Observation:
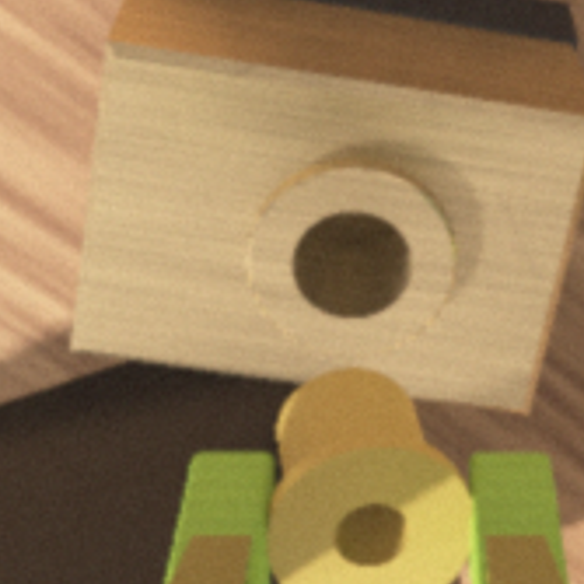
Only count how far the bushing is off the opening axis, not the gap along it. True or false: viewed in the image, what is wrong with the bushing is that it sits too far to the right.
False

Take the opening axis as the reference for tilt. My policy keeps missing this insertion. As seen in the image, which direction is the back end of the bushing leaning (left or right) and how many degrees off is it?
Right, 6.9 degrees

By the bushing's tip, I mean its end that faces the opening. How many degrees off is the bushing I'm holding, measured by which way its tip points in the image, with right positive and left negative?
-6.9°
